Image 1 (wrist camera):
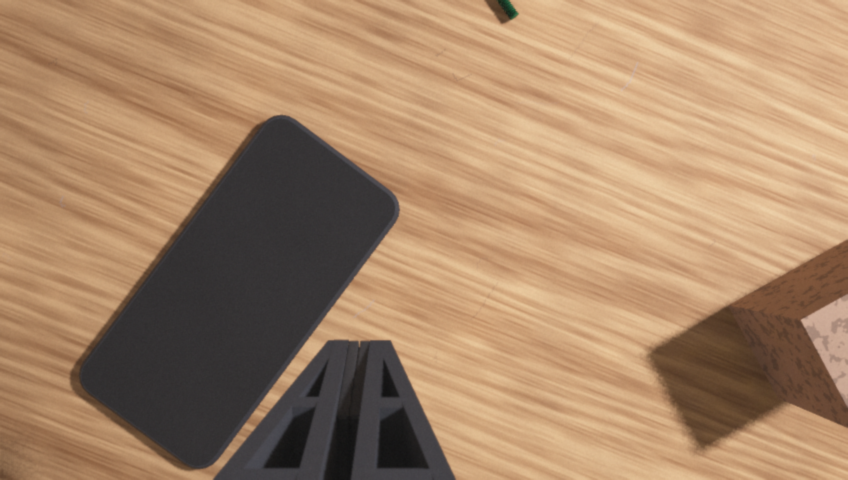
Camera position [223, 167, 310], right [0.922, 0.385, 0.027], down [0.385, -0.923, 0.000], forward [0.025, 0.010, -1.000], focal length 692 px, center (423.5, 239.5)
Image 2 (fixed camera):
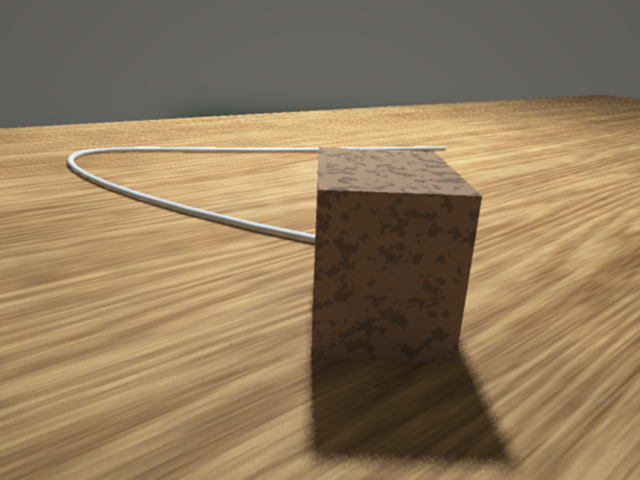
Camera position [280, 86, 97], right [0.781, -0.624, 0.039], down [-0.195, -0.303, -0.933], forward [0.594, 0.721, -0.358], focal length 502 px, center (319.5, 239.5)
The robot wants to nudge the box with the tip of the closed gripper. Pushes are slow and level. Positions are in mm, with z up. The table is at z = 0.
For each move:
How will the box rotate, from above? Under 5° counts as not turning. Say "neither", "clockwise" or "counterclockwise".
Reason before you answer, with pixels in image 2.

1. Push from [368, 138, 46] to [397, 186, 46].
Center of mass: [379, 243]
Path: [481, 306] to [404, 221]
Looking along the push, its line passes 1 mm right of the center of mass.
That leaves almost no lever to turn it.
Answer: neither
